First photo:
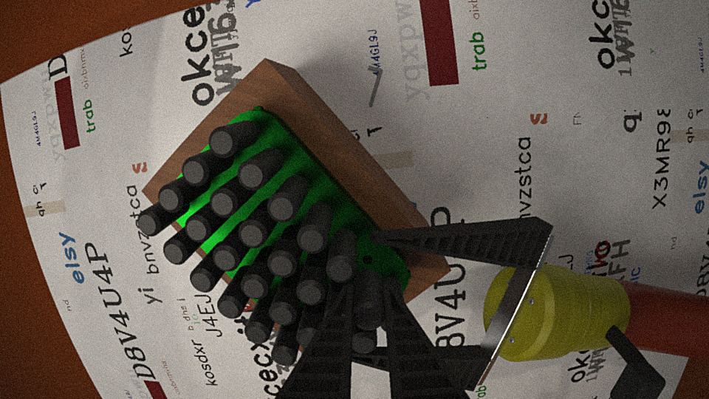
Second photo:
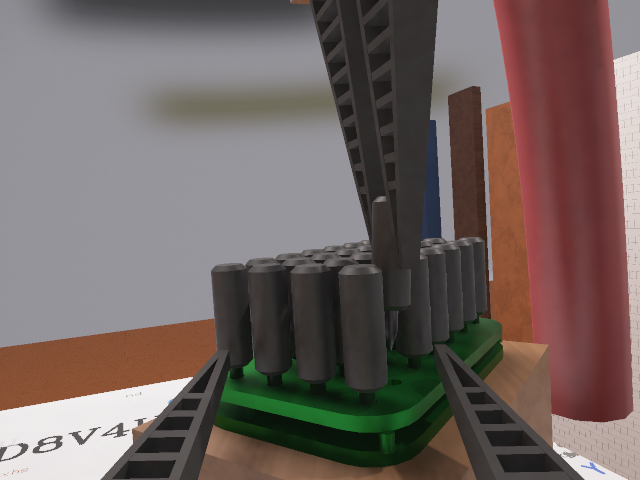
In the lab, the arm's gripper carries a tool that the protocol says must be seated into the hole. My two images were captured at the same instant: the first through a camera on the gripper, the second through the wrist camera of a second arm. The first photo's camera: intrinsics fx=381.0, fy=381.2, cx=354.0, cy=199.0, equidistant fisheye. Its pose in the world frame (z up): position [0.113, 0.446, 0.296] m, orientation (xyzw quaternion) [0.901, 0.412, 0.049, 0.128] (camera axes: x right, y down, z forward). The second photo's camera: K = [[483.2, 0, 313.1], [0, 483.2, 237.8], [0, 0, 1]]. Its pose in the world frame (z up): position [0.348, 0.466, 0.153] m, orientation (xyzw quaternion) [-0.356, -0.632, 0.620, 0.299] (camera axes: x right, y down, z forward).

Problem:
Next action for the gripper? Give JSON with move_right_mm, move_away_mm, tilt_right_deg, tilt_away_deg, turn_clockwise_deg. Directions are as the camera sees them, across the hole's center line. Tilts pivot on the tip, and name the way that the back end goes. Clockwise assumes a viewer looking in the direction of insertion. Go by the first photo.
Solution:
{"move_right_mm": 0.2, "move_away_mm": -0.7, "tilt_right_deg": 0, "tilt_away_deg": 4, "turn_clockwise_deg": 0}
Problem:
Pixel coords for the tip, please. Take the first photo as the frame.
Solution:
(367,269)
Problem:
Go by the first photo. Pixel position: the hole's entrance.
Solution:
(367,259)
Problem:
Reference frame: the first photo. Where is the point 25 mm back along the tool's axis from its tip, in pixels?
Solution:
(368,287)
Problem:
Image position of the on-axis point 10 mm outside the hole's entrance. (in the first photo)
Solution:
(367,267)
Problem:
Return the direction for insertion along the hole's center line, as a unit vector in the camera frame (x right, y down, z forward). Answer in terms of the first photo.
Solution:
[0.02, -0.27, 0.96]
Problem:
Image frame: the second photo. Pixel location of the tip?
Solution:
(389,352)
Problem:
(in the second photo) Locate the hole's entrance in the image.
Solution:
(393,382)
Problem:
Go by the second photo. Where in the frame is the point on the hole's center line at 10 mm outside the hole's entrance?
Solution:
(392,355)
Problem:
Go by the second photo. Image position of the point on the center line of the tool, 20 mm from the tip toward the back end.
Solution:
(390,298)
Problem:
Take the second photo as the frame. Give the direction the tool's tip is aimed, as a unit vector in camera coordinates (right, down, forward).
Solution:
[-0.01, 1.00, 0.03]
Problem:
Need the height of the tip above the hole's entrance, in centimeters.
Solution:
1.15 cm
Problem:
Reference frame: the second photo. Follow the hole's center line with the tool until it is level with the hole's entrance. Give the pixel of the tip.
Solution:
(391,382)
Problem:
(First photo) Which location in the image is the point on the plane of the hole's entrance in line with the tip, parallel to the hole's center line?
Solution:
(367,260)
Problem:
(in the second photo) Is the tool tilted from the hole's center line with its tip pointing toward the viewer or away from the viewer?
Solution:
Toward
